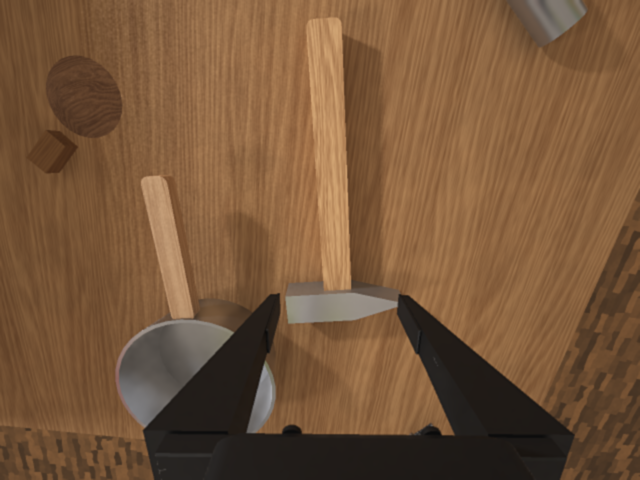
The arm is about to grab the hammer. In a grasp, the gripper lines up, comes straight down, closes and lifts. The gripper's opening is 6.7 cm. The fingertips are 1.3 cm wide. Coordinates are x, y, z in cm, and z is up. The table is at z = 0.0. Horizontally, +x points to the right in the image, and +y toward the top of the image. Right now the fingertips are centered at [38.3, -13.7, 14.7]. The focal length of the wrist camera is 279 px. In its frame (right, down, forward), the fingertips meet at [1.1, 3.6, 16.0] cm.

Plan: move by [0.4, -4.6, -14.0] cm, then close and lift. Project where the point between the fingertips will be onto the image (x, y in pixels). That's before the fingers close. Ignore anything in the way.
[334, 276]

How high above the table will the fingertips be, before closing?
0.8 cm

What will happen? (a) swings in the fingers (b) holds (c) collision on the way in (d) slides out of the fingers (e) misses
b

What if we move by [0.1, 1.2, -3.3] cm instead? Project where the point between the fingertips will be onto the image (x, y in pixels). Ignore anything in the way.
[337, 262]

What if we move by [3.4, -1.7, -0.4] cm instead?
[394, 326]

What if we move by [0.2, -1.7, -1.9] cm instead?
[340, 311]

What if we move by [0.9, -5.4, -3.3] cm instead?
[347, 345]
